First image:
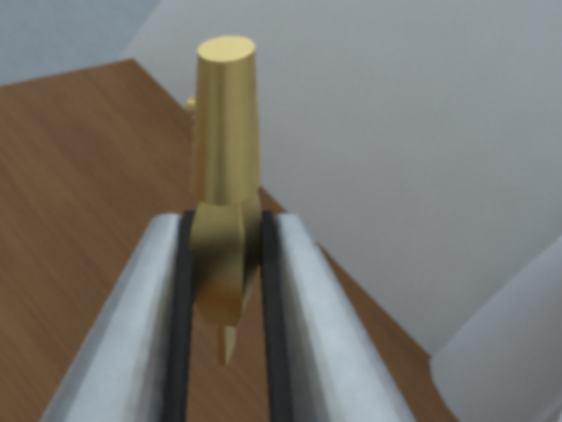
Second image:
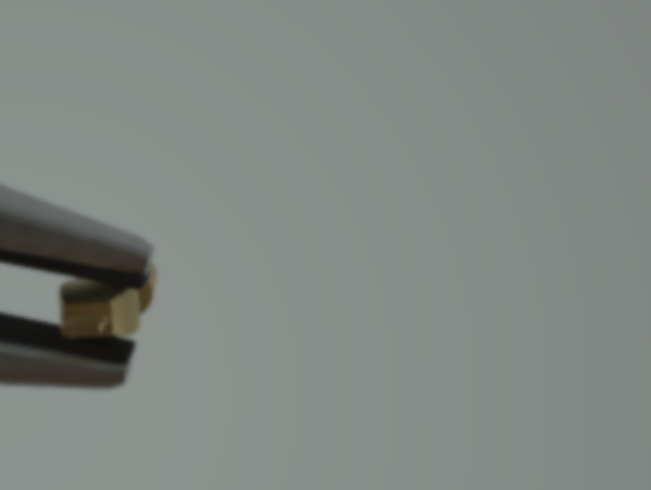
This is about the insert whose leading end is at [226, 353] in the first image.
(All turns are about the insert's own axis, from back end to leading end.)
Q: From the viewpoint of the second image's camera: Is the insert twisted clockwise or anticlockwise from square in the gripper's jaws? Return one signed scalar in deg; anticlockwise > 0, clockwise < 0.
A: +14.6
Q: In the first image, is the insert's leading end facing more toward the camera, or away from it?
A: away
